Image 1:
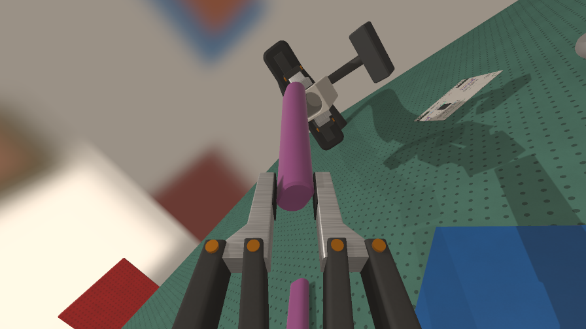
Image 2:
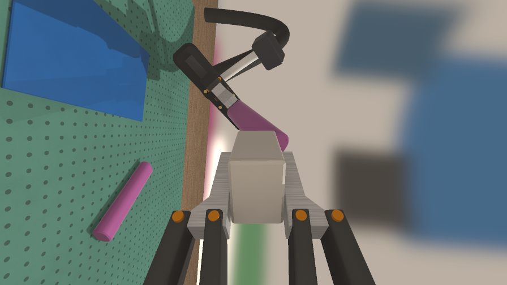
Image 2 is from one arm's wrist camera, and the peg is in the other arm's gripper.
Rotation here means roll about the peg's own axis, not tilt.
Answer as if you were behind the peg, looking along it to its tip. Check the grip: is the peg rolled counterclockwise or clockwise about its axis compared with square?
clockwise
